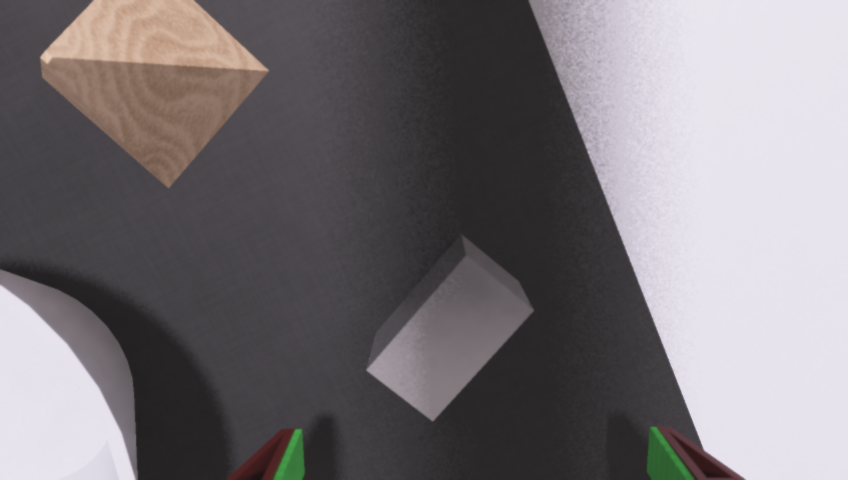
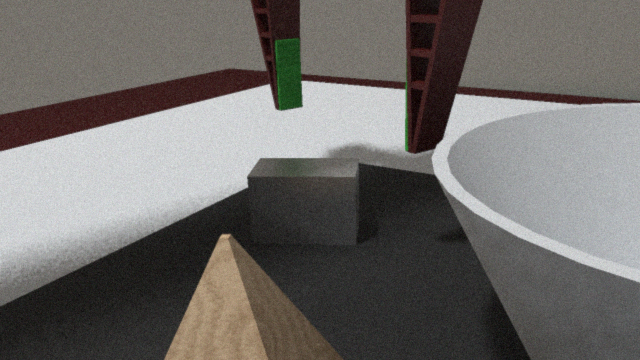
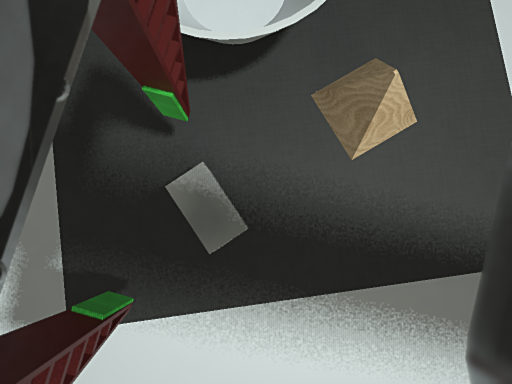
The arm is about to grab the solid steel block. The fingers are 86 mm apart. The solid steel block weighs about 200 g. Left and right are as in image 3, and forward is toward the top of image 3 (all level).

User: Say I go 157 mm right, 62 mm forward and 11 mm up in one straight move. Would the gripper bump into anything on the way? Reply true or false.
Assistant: false
